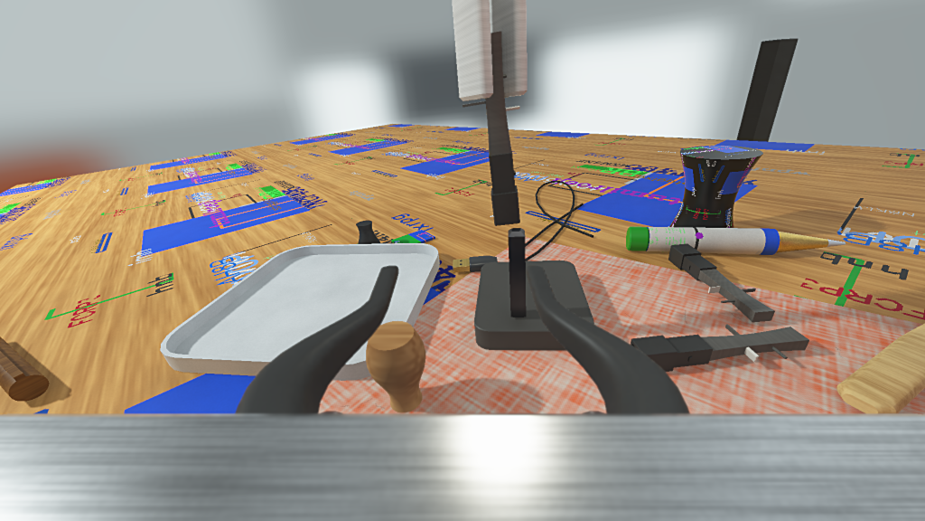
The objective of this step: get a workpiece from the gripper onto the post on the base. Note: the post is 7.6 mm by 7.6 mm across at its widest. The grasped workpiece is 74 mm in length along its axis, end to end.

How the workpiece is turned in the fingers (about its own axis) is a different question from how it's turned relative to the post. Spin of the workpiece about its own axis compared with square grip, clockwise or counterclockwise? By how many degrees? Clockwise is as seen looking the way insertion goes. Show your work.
Across its lower end, its midline runs from (494, 221) to (519, 218)
Square in the fingers, that would run from (496, 223) to (517, 216)
So it's rolled about 30° clockwise
Answer: 30 deg clockwise

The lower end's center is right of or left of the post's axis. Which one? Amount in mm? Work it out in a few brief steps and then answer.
Lower end at (507, 220), post at (516, 229)
Gap along the axis ≈ 2.8 mm
Pushed straight on, it lands at (507, 226)
Its miss has a component of 8.9 px left
Scale that way ≈ 2.19 px/mm
Offset = 8.9 / 2.19 = 4.1 mm
Answer: 4.1 mm left

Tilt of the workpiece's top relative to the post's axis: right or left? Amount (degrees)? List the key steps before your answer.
Lower end at (507, 220)
50 mm back along its center line: (495, 103)
If it were straight, that would be at (503, 102)
The difference has a component of 7.5 px left
At about 2.52 px/mm, that's 7.5 / 2.52 = 3.0 mm
Its top leans asin(3.0 / 50) = 3° that way, so its lower end points right
Answer: 3 deg left

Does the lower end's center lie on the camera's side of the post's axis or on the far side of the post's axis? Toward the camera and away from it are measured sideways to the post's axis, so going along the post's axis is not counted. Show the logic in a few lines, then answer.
Lower end at (507, 220), post at (516, 229)
Gap along the axis ≈ 2.8 mm
Pushed straight on, it lands at (507, 226)
Its miss has a component of 4.1 px away from the camera
Scale that way ≈ 0.82 px/mm
Offset = 4.1 / 0.82 = 5.0 mm
Answer: far side

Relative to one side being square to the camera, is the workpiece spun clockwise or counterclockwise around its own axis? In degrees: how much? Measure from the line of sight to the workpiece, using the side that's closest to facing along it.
1 deg clockwise
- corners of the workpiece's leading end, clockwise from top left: (494, 217), (519, 214), (520, 223), (494, 226)
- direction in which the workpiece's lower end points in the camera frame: [0.15, 0.88, 0.45]
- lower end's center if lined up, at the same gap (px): (516, 223)
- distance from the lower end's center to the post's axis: 6.4 mm
